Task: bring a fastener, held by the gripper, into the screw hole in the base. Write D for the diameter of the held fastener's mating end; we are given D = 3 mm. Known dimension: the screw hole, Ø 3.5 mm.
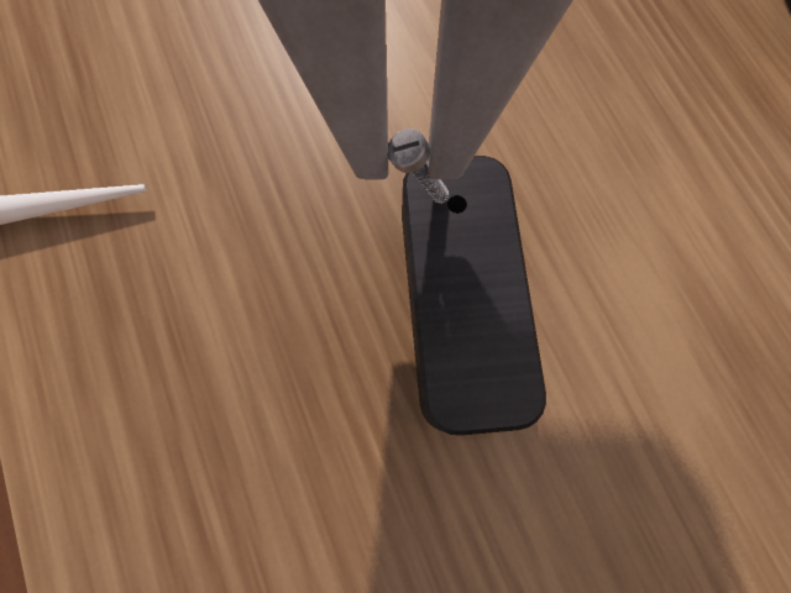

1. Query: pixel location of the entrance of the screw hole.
(457, 204)
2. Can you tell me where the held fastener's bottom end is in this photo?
(441, 195)
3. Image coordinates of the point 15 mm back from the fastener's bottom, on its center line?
(413, 158)
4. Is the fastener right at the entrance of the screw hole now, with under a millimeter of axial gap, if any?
yes
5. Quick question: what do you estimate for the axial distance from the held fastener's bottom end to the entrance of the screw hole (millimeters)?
1 mm
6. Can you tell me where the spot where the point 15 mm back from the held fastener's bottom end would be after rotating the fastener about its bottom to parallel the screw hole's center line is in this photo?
(451, 148)
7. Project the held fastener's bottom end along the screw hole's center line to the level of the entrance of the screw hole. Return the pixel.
(440, 197)
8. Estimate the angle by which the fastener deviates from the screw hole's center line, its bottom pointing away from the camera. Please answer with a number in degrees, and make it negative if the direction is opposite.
10
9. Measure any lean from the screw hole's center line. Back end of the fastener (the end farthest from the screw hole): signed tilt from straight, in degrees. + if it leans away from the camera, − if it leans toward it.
-10°
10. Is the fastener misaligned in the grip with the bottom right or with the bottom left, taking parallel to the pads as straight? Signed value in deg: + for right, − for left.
21
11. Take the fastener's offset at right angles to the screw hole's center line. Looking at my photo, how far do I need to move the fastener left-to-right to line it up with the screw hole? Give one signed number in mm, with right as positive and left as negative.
+3 mm
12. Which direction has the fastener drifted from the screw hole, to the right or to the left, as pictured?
It has drifted to the left.
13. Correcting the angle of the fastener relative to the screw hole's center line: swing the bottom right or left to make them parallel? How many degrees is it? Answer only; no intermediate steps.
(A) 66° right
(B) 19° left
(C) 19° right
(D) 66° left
B
